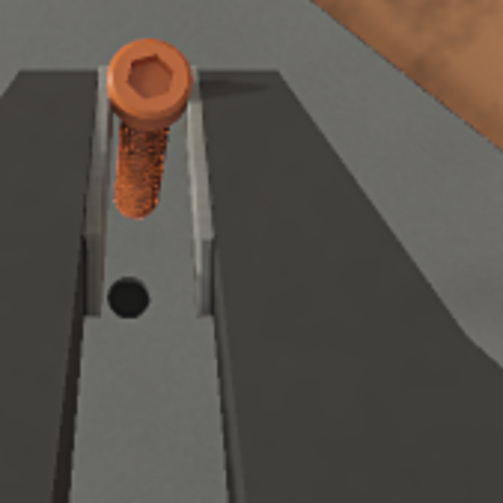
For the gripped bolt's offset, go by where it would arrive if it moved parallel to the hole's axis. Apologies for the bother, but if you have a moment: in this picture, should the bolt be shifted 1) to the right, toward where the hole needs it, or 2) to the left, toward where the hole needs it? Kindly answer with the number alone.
2
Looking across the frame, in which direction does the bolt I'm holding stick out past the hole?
To the right.
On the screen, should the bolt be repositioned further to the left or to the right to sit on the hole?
It should be repositioned further to the left.
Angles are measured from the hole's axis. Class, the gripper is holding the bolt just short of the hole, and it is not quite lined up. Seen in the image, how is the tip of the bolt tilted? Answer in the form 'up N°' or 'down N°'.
down 3°
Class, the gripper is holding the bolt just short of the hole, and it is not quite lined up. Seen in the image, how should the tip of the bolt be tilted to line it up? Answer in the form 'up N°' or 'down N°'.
up 3°
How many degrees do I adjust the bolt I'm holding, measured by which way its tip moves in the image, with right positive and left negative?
2°
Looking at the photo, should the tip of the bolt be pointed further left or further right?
It should be pointed further right.
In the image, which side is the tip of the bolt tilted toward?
Left
